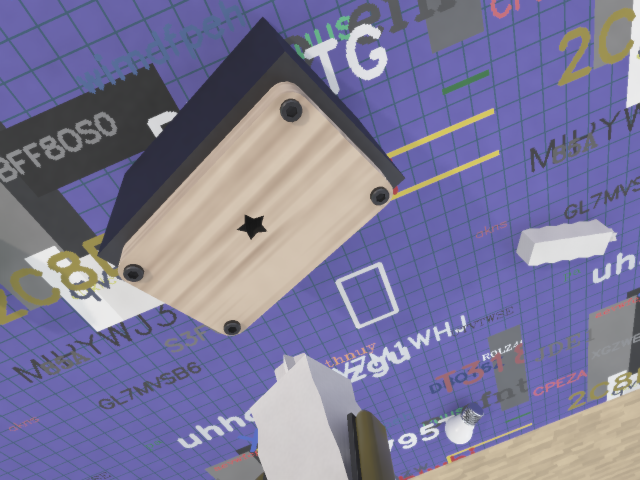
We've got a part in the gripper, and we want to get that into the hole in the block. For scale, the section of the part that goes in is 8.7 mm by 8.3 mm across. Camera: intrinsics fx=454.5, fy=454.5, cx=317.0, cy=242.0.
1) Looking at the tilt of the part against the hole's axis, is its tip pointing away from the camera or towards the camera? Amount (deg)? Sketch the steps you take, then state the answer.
If it were straight, the part would be seen about 50° from end-on
It's seen about 46° from end-on
Its back end leans 50 - 46 = 4° towards the camera, so its tip points away from the camera
So: 4° away
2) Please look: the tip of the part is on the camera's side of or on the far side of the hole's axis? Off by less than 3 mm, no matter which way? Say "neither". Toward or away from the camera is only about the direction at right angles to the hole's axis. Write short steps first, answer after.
Tip at (291, 364), hole at (252, 226)
Gap along the axis ≈ 58.7 mm
Pushed straight in, it lands at (266, 235)
Its miss has a component of 11.5 px away from the camera
Scale that way ≈ 2.41 px/mm
Offset = 11.5 / 2.41 = 4.8 mm
So: Far side
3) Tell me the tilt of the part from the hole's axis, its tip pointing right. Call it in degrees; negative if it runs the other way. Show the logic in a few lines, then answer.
Tip at (291, 364)
20 mm back along its center line: (312, 431)
If it were straight, that would be at (306, 436)
The difference has a component of 7.6 px right
At about 4.74 px/mm, that's 7.6 / 4.74 = 1.6 mm
Its back end leans asin(1.6 / 20) = 5° that way, so its tip points left
So: -5
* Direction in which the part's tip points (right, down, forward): [-0.27, -0.49, 0.83]
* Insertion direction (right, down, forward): [-0.20, -0.56, 0.81]
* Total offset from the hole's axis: 6.4 mm
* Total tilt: 6°
